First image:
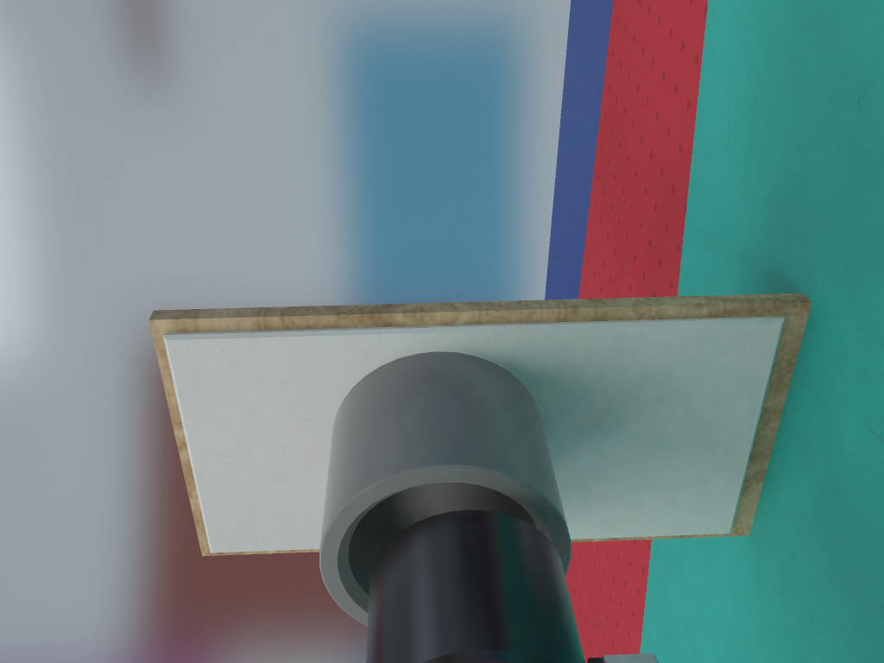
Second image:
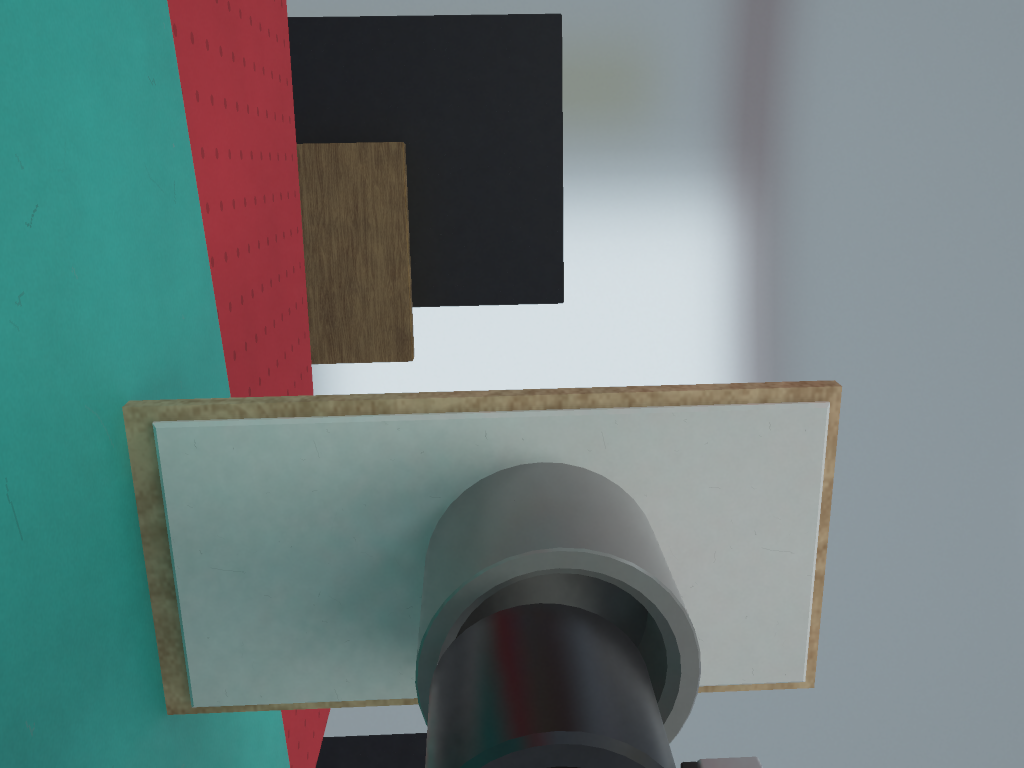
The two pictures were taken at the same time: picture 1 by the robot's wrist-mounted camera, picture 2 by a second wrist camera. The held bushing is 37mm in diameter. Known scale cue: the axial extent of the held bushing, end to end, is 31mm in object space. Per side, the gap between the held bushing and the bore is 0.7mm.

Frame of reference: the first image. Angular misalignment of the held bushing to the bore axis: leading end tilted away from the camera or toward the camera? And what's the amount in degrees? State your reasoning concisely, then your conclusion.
If it were straight, the held bushing would be seen about 49° from end-on
It's seen about 47° from end-on
Its rear end leans 49 - 47 = 2° toward the camera, so its leading end points away from the camera
Answer: 2 degrees away
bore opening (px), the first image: (446, 562)
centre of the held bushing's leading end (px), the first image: (466, 583)
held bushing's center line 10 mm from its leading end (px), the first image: (470, 626)
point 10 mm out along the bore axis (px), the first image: (448, 603)
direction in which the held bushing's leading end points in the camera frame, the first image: [-0.05, -0.49, 0.87]
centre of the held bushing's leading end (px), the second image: (540, 699)
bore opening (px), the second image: (559, 678)
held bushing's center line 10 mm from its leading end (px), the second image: (545, 740)
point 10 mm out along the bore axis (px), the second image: (565, 715)
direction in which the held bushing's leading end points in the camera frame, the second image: [-0.05, -0.33, 0.94]
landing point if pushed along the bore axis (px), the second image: (537, 679)
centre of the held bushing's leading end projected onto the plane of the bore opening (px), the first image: (464, 561)
